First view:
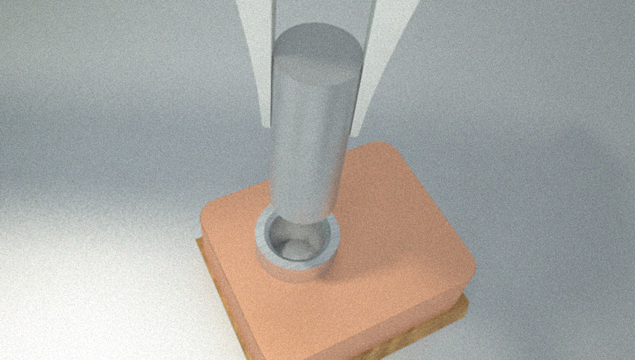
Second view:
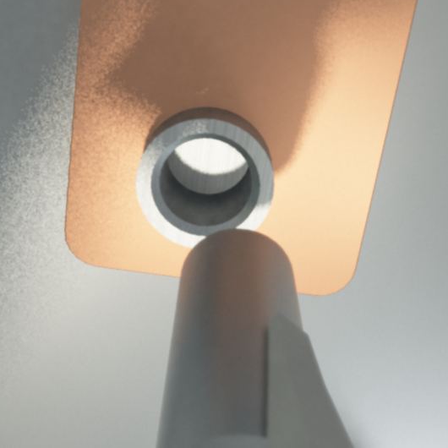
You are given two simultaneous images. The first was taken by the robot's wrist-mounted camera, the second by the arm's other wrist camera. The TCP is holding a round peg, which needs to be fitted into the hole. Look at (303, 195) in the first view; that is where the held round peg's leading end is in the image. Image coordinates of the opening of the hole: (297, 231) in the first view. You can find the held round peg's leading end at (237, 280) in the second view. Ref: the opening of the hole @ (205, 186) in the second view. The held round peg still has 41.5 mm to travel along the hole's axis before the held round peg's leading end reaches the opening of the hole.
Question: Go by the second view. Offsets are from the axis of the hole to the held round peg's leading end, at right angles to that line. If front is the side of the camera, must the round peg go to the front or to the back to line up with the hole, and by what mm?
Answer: To the front, 5.3 mm.

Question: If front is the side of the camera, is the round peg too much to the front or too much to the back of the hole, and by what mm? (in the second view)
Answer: Too much to the back, 5.3 mm.
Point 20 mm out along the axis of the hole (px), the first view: (300, 205)
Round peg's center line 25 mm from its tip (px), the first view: (308, 149)
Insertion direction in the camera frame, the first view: [-0.09, 0.58, 0.81]
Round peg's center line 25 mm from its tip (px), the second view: (237, 345)
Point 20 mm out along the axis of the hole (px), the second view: (202, 215)
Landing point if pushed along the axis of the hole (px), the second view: (236, 207)
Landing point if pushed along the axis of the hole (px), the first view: (297, 252)
